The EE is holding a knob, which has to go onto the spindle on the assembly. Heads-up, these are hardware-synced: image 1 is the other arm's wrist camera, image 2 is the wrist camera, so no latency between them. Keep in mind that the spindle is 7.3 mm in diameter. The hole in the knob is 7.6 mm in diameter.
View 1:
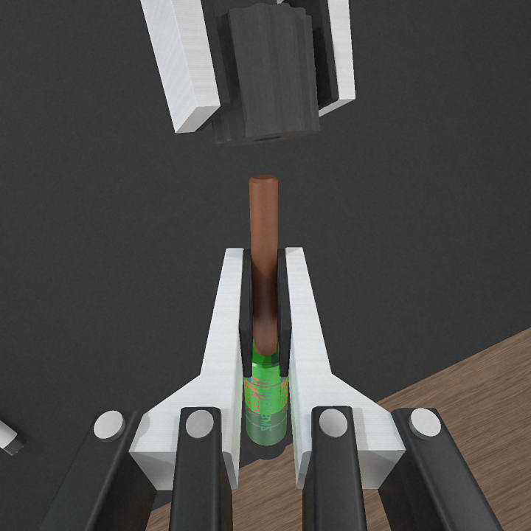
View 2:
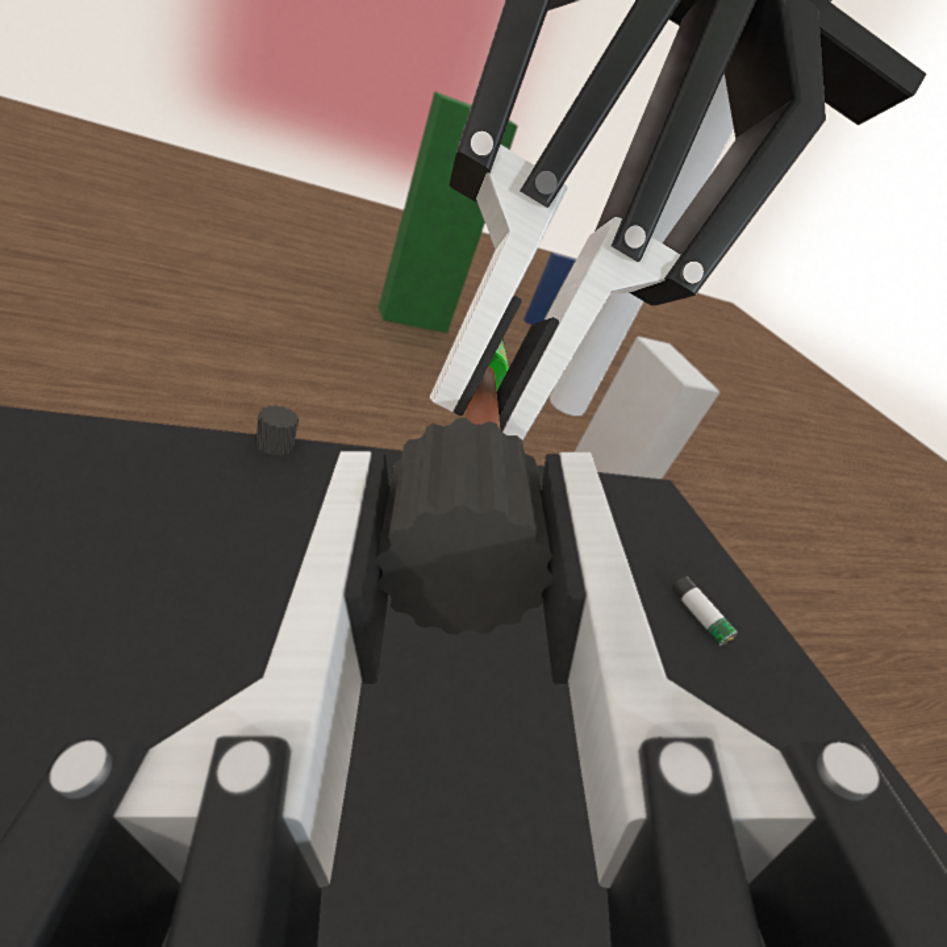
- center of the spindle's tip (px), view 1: (263, 177)
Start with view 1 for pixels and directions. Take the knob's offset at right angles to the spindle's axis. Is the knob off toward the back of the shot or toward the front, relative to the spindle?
Toward the back
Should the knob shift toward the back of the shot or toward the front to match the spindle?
Toward the front
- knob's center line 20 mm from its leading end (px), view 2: (465, 559)
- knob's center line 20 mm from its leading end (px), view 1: (256, 48)
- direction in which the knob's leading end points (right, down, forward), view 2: [0.00, -0.57, 0.82]
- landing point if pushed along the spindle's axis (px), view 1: (267, 173)
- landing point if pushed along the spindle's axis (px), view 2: (466, 463)
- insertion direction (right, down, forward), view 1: [0.01, 0.89, 0.45]
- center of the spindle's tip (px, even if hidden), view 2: (482, 446)
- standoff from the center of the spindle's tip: 0.0085 m
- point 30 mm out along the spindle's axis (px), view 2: (483, 520)
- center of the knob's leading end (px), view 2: (465, 481)
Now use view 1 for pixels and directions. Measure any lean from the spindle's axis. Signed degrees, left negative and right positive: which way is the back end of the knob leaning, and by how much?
-7°
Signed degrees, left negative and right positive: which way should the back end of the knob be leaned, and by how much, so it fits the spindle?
+7°
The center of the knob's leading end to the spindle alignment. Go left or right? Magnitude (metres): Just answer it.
left, 0.0010 m
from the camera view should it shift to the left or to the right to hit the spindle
to the left
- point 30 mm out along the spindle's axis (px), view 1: (261, 31)
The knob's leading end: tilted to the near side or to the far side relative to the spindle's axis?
near side
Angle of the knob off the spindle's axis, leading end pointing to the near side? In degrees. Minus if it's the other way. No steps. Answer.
10
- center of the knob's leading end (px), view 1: (267, 138)
